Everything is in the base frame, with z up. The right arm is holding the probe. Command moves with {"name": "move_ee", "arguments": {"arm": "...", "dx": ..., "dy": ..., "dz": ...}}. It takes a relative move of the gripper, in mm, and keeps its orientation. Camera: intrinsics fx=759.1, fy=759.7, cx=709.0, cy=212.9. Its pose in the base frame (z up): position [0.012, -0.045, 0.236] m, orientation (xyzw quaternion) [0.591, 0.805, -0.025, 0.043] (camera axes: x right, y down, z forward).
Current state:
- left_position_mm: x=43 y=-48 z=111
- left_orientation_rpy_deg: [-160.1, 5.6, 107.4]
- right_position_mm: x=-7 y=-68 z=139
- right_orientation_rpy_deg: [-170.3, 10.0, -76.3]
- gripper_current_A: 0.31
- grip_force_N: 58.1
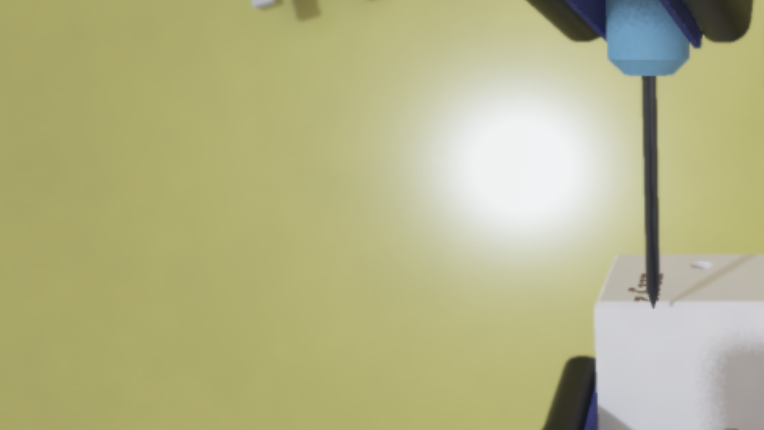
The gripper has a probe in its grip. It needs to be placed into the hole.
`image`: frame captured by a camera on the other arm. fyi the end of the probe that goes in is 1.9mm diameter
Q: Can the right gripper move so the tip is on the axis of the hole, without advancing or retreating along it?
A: {"name": "move_ee", "arguments": {"arm": "right", "dx": -6, "dy": 3, "dz": -21}}
